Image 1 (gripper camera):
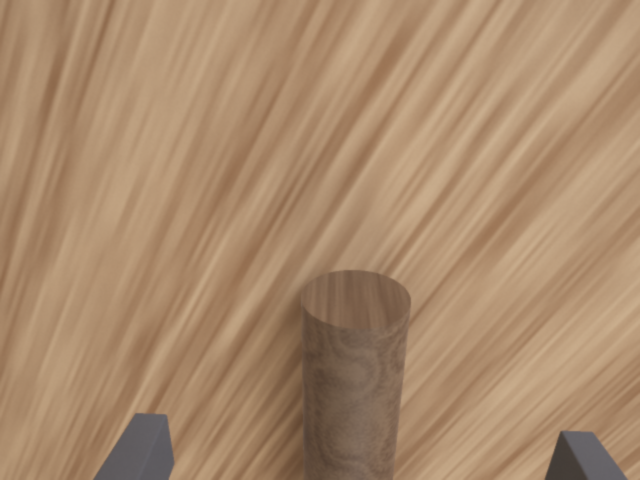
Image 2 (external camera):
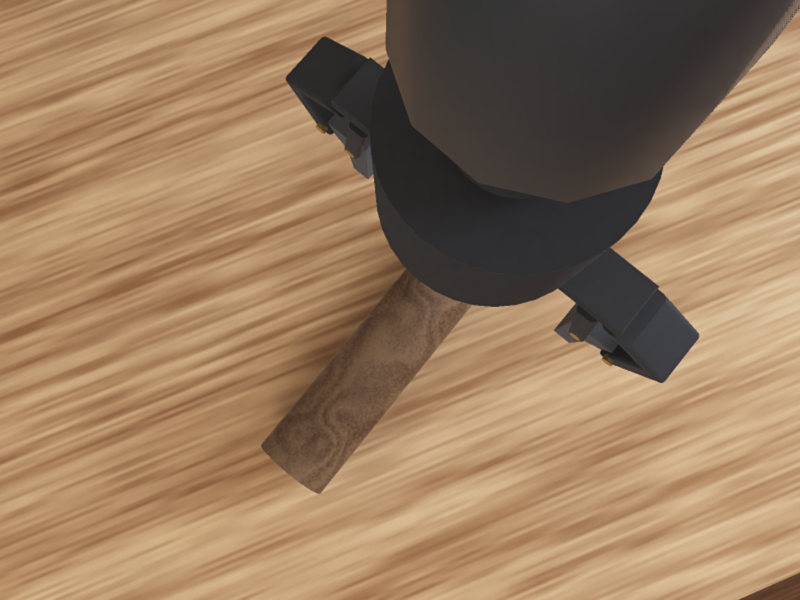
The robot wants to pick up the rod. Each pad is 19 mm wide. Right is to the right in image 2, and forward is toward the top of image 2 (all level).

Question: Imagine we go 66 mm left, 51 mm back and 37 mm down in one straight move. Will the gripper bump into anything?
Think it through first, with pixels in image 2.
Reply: Path of the gripper's tip: [473, 237] to [324, 363]
Height above the table: 56 mm to 19 mm
Nothing is in the way.
Answer: No.
